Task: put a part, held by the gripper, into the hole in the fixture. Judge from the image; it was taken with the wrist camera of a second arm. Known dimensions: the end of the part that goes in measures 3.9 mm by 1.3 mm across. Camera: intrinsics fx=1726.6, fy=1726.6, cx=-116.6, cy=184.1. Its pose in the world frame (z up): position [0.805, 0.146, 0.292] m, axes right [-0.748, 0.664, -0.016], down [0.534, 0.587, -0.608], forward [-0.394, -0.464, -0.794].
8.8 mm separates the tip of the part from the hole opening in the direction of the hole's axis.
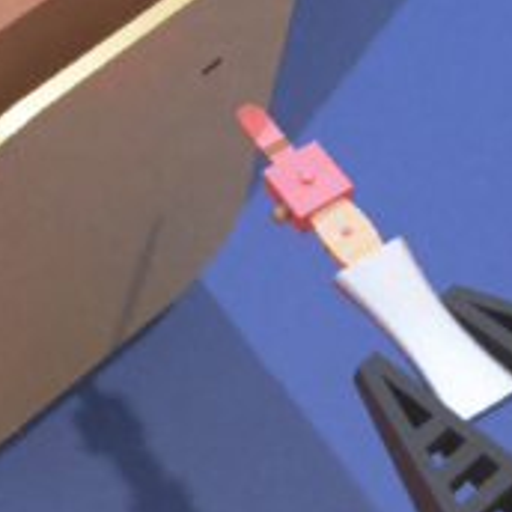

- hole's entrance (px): [211, 66]
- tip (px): [243, 107]
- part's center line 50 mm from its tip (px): [443, 355]
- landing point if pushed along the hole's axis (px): [200, 76]
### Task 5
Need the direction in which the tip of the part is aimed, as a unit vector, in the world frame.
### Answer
[-0.26, -0.96, 0.01]
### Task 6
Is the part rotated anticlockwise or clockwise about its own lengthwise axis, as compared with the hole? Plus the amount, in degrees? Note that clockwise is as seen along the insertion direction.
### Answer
Hard to tell from this view: probably between 30.0 degrees clockwise and 24.0 degrees anticlockwise. A closer look or another angle would help.
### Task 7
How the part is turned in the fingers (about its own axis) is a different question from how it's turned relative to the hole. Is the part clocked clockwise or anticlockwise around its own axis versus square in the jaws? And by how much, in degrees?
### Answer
Hard to tell from this view: somewhere between 12.0 degrees clockwise and 43.0 degrees anticlockwise. I'd look again from closer, or from another side.
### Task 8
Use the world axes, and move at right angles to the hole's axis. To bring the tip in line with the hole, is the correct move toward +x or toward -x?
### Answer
-x
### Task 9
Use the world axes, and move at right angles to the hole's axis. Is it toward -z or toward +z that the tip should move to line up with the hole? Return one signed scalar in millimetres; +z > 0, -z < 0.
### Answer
0.2
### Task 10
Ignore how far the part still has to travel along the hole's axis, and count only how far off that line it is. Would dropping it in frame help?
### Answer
No
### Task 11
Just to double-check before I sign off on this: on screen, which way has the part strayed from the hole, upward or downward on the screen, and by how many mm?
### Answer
Downward, 2.2 mm
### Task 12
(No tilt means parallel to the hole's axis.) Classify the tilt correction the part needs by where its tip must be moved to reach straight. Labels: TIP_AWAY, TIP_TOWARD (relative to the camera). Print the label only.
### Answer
TIP_TOWARD
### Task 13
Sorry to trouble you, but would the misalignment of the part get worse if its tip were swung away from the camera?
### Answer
Yes
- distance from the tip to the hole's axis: 2.6 mm
